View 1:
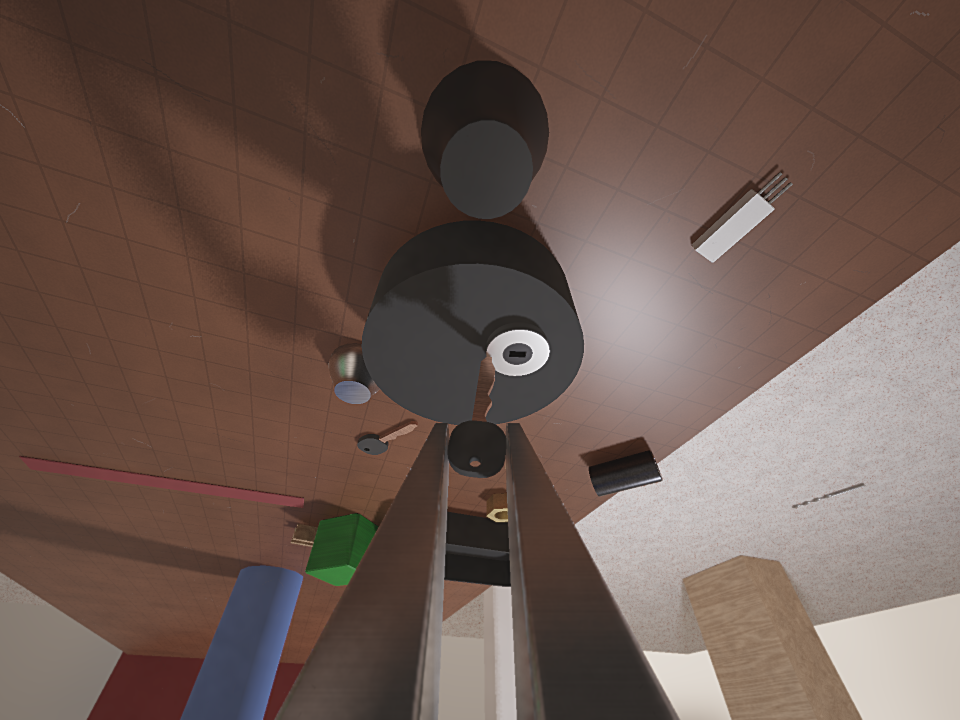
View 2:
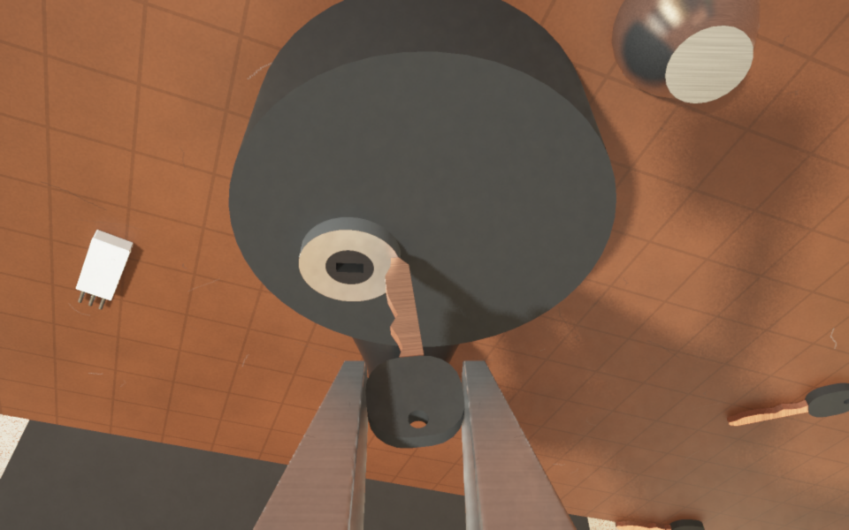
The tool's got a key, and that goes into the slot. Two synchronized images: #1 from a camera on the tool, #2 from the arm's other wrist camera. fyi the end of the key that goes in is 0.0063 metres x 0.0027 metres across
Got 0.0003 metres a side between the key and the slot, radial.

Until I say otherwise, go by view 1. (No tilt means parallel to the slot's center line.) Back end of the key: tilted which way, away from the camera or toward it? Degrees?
Away from the camera, 1.8°

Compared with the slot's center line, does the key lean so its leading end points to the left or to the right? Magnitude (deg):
7.0° right

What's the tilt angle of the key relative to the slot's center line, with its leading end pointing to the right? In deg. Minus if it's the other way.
+7.0

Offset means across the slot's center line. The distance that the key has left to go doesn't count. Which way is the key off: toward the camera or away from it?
Away from the camera, 1.3 mm.

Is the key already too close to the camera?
No

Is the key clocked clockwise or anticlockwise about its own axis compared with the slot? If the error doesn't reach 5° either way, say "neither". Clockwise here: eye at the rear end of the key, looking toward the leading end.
neither

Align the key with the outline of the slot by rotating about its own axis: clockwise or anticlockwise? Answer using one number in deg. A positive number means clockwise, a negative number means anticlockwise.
+2.6

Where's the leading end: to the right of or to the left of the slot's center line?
Left

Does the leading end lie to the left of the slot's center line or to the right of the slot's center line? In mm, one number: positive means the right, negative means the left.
-11.6
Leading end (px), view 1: (489, 359)
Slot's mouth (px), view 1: (517, 354)
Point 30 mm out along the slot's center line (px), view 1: (524, 413)
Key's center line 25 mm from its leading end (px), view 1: (482, 408)
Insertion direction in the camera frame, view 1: [0.00, -0.70, 0.71]
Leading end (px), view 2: (394, 261)
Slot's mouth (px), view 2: (349, 267)
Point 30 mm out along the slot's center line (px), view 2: (339, 365)
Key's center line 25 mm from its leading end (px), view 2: (405, 337)
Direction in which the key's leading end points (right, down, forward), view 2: [-0.12, -0.67, 0.74]
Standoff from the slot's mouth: 0.3 mm
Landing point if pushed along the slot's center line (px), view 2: (394, 260)
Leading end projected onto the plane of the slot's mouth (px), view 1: (489, 358)
